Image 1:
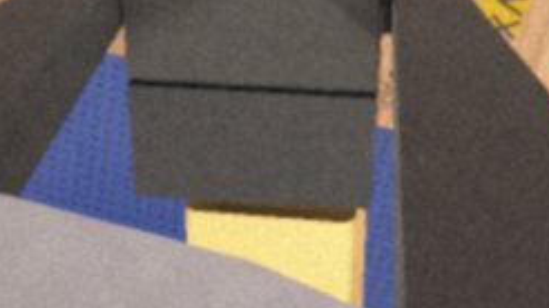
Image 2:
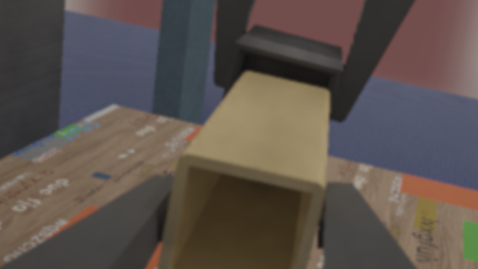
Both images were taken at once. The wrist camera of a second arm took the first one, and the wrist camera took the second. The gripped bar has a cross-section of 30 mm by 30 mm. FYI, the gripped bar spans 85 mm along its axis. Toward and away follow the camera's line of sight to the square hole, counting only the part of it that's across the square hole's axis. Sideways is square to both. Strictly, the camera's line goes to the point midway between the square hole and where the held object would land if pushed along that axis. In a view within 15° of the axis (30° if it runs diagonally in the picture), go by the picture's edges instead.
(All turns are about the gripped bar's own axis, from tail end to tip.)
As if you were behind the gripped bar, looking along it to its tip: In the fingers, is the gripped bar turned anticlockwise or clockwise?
Clockwise

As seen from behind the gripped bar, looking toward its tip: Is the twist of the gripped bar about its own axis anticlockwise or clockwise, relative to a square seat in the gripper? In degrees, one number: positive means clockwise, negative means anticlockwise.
11

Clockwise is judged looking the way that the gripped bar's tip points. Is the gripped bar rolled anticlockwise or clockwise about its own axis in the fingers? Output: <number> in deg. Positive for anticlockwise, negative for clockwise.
-11

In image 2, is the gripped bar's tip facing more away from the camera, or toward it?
Away
